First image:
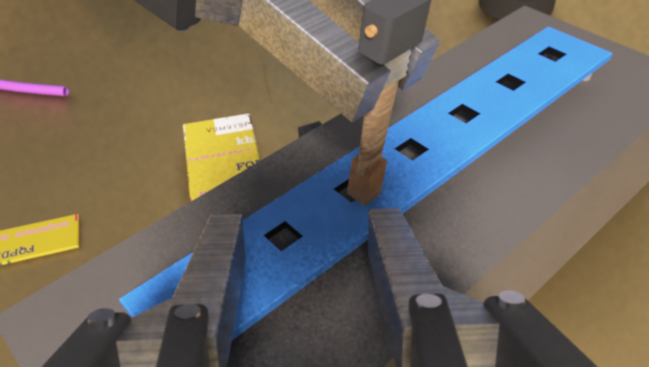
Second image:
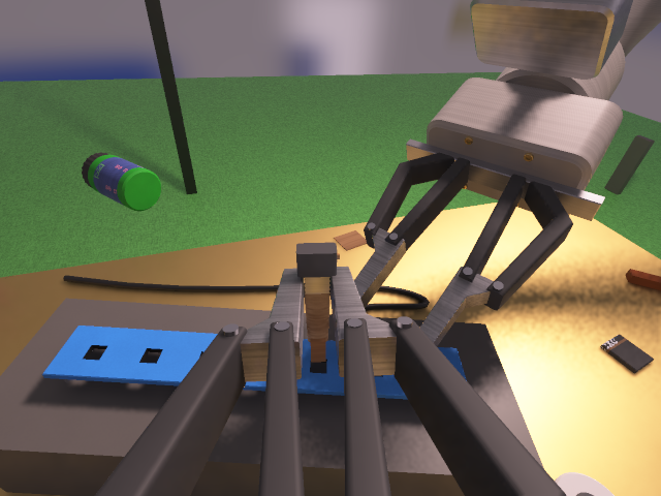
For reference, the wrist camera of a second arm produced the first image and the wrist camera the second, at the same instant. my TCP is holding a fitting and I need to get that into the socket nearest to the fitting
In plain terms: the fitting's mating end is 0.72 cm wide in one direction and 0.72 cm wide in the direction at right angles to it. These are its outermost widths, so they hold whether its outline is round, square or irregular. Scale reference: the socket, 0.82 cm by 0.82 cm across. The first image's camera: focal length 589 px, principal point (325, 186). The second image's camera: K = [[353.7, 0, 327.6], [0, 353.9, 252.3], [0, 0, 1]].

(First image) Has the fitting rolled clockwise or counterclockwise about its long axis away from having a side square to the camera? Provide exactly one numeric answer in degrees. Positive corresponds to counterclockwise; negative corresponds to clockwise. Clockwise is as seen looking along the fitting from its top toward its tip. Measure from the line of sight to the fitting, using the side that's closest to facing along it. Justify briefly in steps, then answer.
Across its tip, its midline runs from (354, 187) to (372, 200)
Square to the camera, that would run from (351, 192) to (375, 196)
So it's rolled about 33° clockwise
So: -33

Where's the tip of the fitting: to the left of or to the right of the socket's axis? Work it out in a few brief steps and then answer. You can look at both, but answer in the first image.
Tip at (363, 194), socket at (351, 189)
Gap along the axis ≈ 0.9 mm
Pushed straight in, it lands at (363, 196)
Its miss has a component of 11.7 px right
Scale that way ≈ 3.28 px/mm
Offset = 11.7 / 3.28 = 3.6 mm
So: Right

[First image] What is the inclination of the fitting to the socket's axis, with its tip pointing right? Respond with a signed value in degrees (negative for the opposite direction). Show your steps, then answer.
Tip at (363, 194)
50 mm back along its center line: (389, 54)
If it were straight, that would be at (367, 49)
The difference has a component of 21.9 px right
At about 4.16 px/mm, that's 21.9 / 4.16 = 5.3 mm
Its top leans asin(5.3 / 50) = 6° that way, so its tip points left
So: -6

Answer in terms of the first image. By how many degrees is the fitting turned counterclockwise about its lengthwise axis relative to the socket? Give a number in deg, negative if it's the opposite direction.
5

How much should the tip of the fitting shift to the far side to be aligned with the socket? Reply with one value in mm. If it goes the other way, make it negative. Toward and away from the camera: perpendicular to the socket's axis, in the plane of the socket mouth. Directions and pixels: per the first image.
3.0

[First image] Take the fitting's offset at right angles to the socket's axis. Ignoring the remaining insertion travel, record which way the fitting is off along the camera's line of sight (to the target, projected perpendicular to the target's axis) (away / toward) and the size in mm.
Toward, 3.0 mm

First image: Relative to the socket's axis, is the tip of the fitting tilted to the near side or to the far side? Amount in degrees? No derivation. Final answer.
2° to the far side

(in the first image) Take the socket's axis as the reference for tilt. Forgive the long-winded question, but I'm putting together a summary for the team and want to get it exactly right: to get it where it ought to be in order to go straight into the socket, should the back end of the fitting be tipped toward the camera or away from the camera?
Away

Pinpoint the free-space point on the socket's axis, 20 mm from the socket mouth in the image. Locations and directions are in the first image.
(352, 139)

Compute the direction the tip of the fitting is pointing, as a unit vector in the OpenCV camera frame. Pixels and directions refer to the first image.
[-0.08, 0.68, 0.73]

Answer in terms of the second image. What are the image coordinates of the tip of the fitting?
(318, 356)

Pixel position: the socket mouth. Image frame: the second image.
(318, 365)

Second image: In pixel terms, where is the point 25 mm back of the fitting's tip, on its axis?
(317, 319)

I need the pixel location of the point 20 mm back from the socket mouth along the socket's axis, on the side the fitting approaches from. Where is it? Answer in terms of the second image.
(320, 340)

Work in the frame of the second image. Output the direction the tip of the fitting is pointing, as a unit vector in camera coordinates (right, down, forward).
[0.00, 0.84, 0.55]

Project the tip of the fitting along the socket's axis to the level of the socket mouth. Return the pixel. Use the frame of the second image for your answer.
(318, 357)

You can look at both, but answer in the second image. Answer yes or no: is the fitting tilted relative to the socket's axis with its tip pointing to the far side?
No

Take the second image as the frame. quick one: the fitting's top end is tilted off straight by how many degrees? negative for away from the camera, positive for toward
-5°

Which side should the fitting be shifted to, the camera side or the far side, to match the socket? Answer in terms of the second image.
The camera side, 4.6 mm.

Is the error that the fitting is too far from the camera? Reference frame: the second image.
Yes
